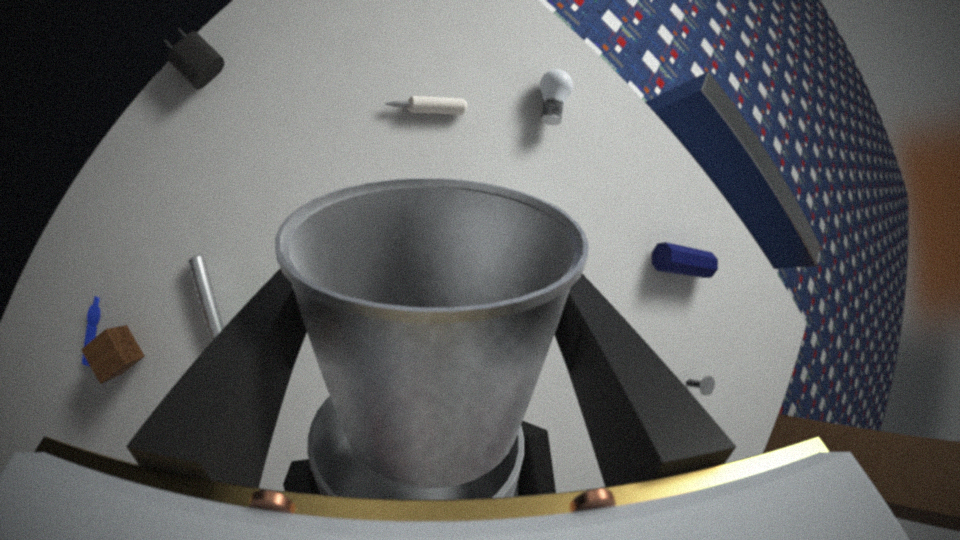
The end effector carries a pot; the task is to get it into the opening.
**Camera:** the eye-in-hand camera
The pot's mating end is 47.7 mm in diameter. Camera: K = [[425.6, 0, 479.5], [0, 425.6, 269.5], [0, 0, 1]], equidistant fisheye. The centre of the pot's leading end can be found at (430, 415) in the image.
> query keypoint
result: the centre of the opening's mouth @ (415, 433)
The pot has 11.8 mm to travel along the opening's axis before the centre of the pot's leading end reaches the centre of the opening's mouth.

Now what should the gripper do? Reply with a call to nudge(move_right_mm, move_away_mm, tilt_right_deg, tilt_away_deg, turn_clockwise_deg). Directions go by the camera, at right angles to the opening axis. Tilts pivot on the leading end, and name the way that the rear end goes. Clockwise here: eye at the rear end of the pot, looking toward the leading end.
nudge(-4.7, 3.0, 0, 0, 0)
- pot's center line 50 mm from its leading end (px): (431, 250)
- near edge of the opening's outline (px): (417, 524)
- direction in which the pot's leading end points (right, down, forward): [-0.07, 0.87, 0.48]
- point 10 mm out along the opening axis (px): (413, 411)
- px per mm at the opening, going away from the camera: 2.6
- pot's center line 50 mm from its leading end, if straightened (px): (431, 249)
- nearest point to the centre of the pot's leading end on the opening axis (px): (413, 407)
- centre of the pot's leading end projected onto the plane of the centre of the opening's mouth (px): (431, 441)
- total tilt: 0 degrees
